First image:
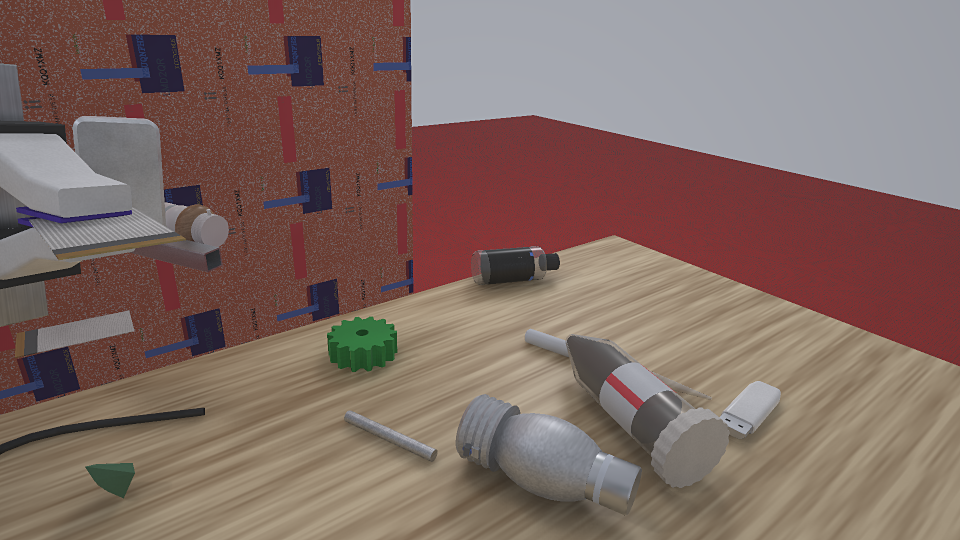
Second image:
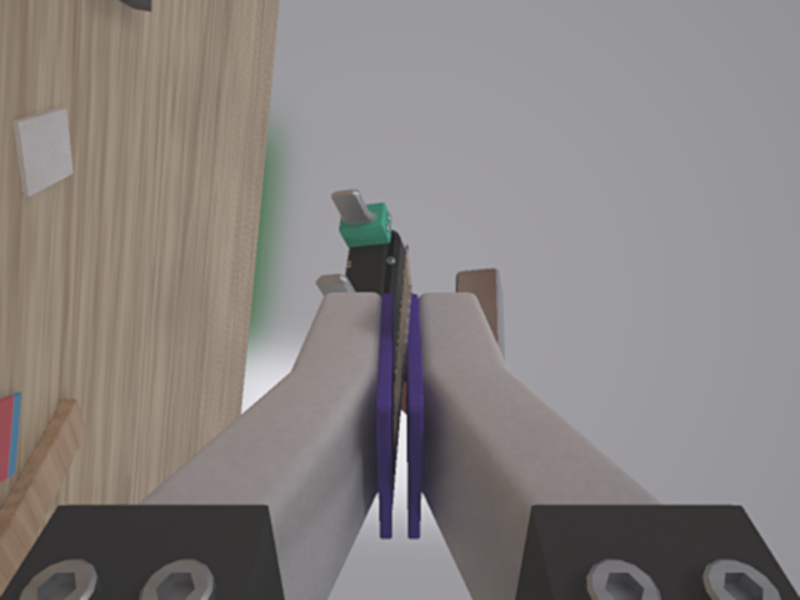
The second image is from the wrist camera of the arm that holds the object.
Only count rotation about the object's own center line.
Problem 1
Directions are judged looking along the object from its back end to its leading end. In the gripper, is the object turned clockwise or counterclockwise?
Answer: Clockwise
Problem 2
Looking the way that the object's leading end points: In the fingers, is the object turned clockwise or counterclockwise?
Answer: Clockwise
